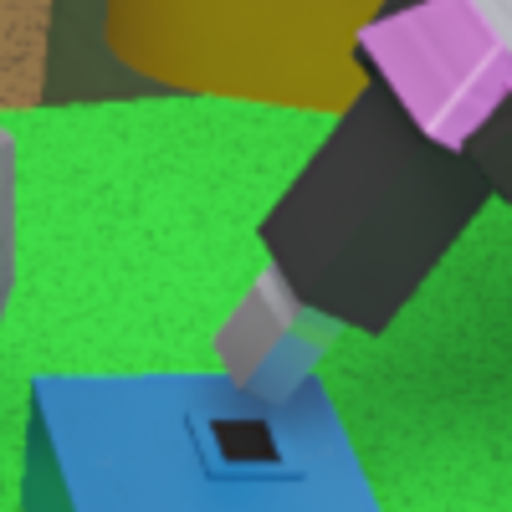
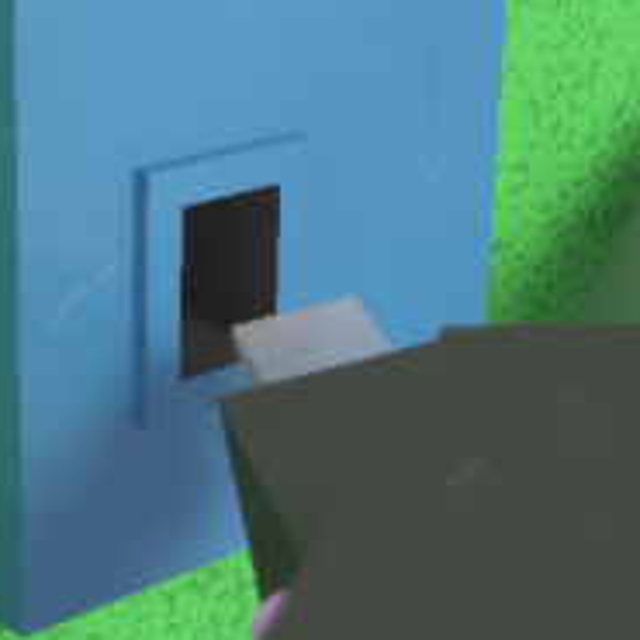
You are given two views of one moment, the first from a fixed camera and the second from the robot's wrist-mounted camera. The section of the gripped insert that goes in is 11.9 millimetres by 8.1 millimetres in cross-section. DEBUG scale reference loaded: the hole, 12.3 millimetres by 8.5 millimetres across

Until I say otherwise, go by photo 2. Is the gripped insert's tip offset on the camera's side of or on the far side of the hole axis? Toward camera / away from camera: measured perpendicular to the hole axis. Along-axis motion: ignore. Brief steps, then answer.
Photo 2: tip at (306, 390), hole at (230, 281)
Photo 1: tip at (244, 375), hole at (245, 441)
Let g be the gap along the axis, d the offset away from photo 2's camera, and s the offset downward in photo 2
s ≈ 4.6 mm
In photo 2 it looks 7.3 mm out along the axis: 0.71 g + 0.7 d - 0.02 s = 7.3
In photo 1 it looks -1.4 mm across the axis (right is positive): -0.96 d + 0.26 s = -1.4
Solving: g = 7.7 mm, d = 2.7 mm
Answer: far side

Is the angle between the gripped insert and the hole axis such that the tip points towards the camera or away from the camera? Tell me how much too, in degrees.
27° away

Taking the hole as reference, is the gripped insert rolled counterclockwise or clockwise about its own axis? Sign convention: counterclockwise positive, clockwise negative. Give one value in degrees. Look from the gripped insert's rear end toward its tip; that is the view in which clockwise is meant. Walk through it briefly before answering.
Across its tip, its midline runs from (249, 405) to (363, 375)
Matched to the hole, that would run from (248, 395) to (363, 386)
So it's rolled about 11° counterclockwise
Answer: 11

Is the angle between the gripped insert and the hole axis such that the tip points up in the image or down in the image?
up

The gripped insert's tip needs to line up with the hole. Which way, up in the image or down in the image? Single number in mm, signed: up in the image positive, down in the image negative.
4.6

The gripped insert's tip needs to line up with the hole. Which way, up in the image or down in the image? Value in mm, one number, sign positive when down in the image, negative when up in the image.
-4.6
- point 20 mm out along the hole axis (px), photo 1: (261, 317)
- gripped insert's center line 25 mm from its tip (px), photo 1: (348, 242)
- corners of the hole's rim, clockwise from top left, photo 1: (207, 419), (265, 419), (283, 462), (224, 463)
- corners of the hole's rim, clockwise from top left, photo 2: (181, 206), (281, 182), (275, 351), (179, 382)
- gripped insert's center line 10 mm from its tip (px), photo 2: (344, 449)
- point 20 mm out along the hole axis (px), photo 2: (447, 372)
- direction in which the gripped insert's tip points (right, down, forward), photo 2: [-0.34, -0.32, 0.88]
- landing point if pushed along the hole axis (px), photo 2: (227, 355)
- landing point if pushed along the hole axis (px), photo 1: (238, 422)
